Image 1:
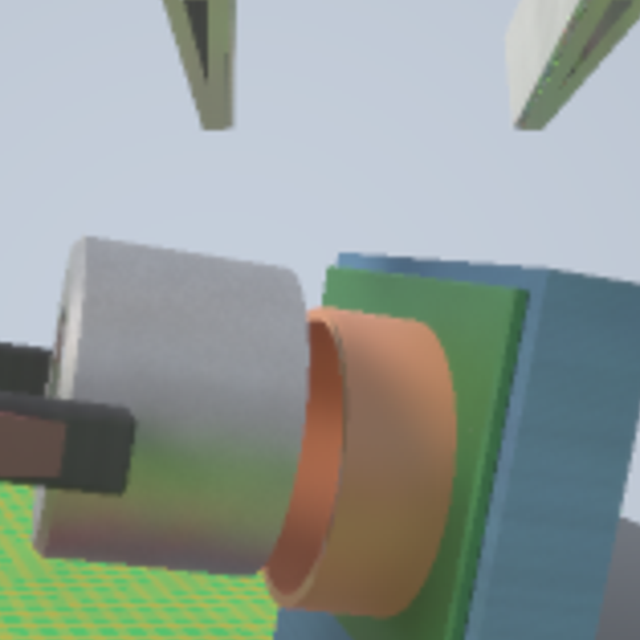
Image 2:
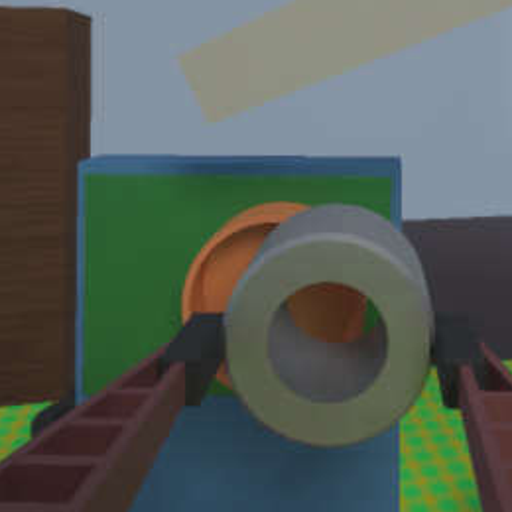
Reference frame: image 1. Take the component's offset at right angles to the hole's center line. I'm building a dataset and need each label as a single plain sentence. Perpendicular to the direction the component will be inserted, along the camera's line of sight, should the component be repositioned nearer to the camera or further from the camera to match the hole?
It should be repositioned further from the camera.
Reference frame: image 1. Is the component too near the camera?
Yes
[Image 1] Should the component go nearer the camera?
No
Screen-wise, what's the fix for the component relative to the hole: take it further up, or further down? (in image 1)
Take it further down on the screen.
